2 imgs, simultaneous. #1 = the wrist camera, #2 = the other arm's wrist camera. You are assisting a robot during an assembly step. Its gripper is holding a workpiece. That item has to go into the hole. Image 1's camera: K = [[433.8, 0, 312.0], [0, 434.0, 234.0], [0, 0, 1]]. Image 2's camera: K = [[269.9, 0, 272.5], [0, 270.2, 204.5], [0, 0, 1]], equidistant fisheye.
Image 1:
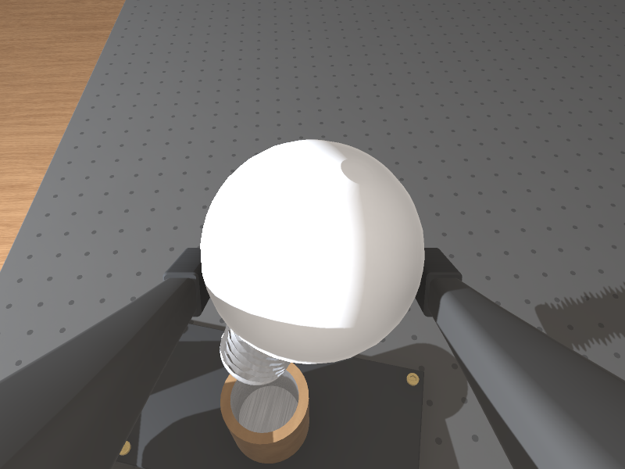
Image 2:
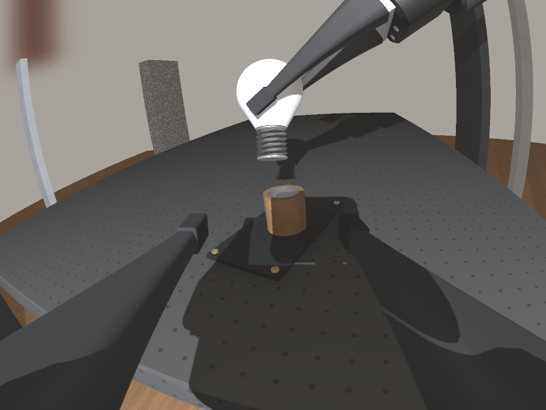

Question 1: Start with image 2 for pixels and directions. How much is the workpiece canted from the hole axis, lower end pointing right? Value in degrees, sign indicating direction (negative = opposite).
-4
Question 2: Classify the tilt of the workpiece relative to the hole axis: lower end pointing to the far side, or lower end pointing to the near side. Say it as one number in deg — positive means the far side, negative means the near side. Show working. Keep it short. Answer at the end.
If it were straight, the workpiece would be seen about 77° from end-on
It's seen about 97° from end-on
Its top leans 97 - 77 = 20° to the far side, so its lower end points to the near side
So: -20
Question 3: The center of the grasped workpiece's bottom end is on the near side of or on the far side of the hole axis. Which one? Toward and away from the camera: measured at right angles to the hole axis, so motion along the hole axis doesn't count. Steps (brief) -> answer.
Image 2: lower end at x=272, y=159, hole at x=283, y=191
Image 1: lower end at x=254, y=351, hole at x=264, y=396
Let g be the gap along the axis, d the offset away from image 2's camera, and s the offset to the right in image 2
s ≈ -6.1 mm
In image 2 it looks 27.5 mm out along the axis: 0.94 g + 0.35 d = 27.5
In image 1 it looks 0.4 mm across the axis (right is positive): 1.0 d + 0.05 s = 0.4
Solving: g = 29.0 mm, d = 0.7 mm
So: Far side
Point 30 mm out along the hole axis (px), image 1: x=257, y=367
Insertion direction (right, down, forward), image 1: [0.00, 0.63, 0.78]
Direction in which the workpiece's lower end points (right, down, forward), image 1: [-0.35, 0.63, 0.69]
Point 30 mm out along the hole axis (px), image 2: x=279, y=157
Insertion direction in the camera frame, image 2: [0.11, 0.91, 0.39]
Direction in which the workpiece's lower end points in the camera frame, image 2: [0.04, 1.00, 0.05]
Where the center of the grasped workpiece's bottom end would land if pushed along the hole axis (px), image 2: x=276, y=192
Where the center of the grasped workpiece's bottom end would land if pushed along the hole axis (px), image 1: x=261, y=381
